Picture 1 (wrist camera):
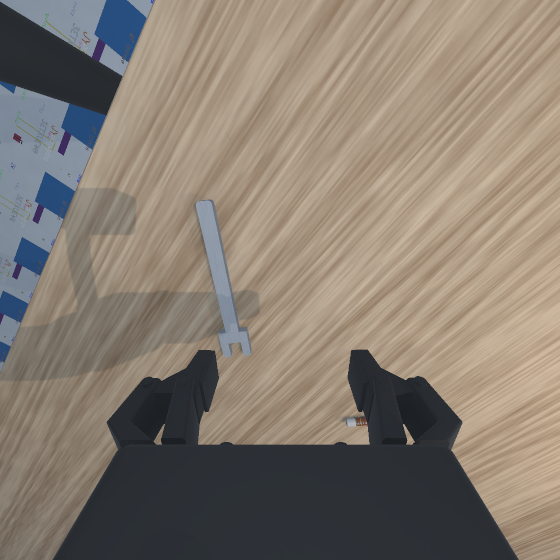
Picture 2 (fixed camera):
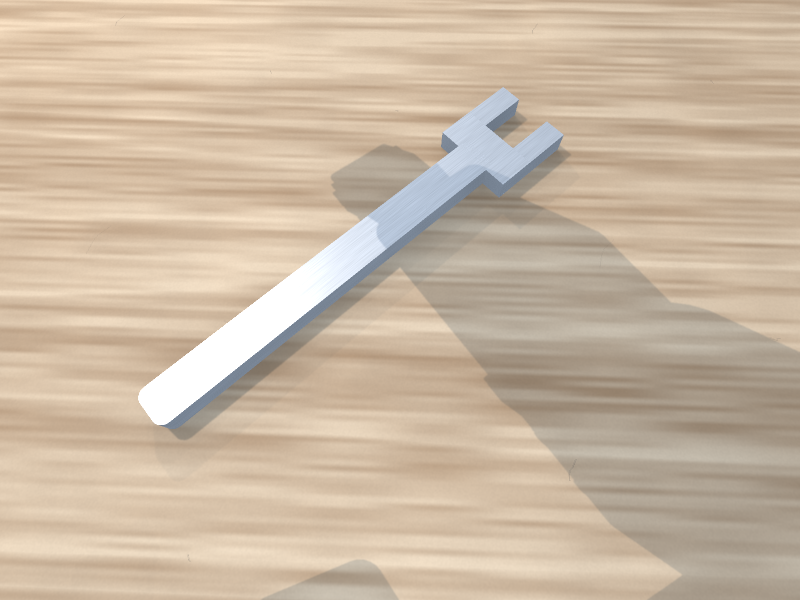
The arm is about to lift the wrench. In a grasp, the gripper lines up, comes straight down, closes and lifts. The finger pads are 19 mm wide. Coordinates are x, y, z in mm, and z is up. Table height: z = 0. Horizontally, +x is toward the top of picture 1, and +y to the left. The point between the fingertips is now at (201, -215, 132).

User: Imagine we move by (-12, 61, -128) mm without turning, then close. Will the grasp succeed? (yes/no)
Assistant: yes
